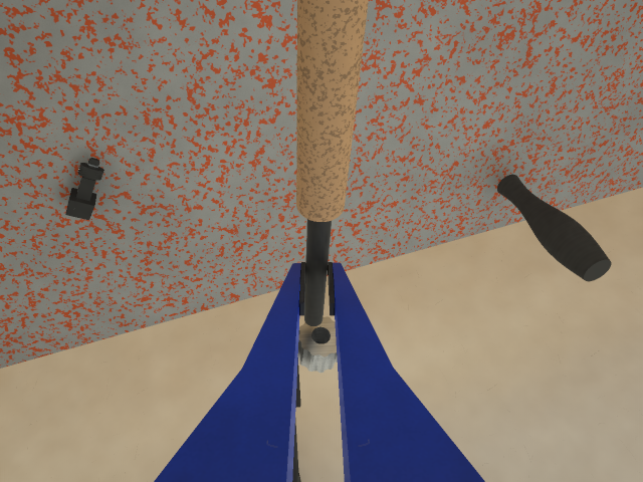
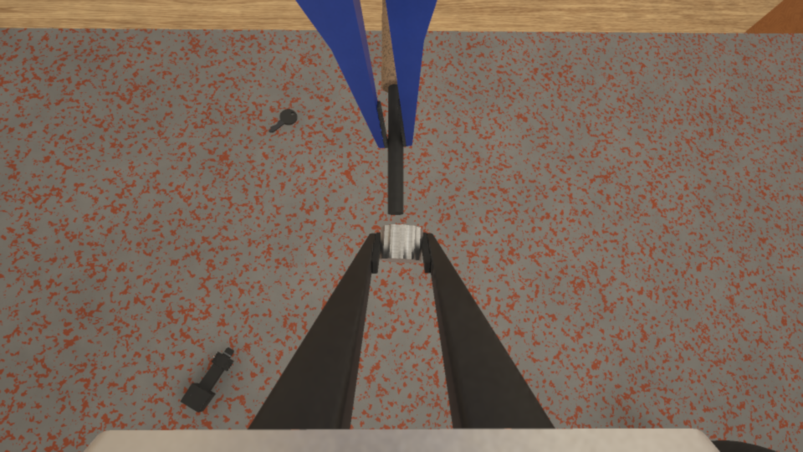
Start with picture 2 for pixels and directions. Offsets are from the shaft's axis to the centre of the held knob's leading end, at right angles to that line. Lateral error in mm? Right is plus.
2.8 mm
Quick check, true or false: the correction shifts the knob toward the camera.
False
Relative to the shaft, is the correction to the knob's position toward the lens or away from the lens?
Away from the lens
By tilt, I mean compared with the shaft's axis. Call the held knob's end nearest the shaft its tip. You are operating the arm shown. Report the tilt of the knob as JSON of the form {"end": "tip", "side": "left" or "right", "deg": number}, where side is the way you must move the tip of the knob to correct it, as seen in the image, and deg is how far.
{"end": "tip", "side": "left", "deg": 3}
